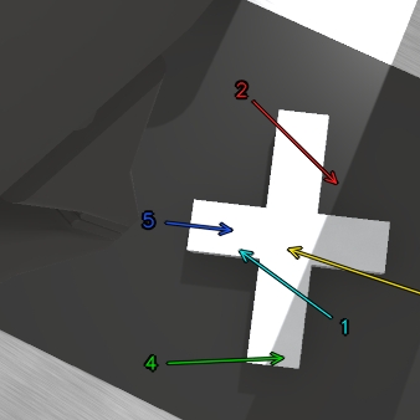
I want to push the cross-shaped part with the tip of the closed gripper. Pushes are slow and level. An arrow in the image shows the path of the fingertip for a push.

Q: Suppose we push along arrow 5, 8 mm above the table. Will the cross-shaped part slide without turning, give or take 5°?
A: Yes.

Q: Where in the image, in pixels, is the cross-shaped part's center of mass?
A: (289, 237)

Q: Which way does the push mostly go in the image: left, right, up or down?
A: right
